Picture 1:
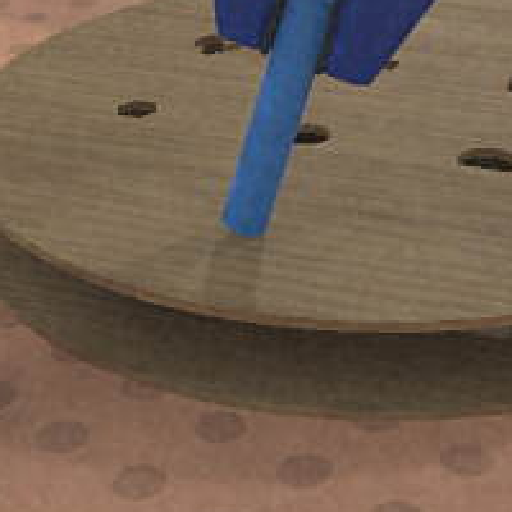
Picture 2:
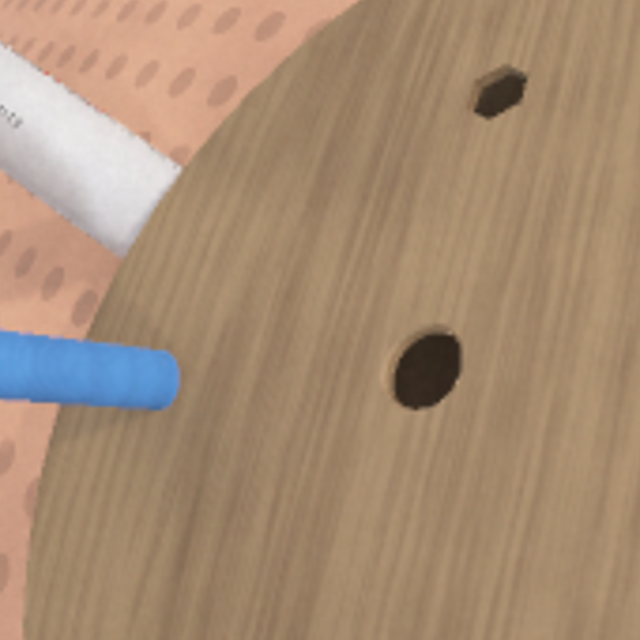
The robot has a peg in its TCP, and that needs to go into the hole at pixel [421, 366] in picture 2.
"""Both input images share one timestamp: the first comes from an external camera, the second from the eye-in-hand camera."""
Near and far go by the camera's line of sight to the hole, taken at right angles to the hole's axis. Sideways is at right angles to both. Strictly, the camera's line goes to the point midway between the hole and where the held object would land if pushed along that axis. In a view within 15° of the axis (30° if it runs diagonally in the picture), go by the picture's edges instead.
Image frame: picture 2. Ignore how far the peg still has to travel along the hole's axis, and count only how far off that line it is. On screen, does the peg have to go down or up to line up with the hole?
Up

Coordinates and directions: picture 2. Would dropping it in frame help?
No

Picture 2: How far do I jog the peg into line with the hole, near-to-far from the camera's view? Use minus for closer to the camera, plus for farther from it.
-33.0 mm

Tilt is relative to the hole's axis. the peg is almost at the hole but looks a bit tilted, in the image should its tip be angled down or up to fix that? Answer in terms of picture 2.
its tip should be angled down.

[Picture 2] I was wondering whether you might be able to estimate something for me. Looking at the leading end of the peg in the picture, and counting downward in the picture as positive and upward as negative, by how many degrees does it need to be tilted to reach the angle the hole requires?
+16°

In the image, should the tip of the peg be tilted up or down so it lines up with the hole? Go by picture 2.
down
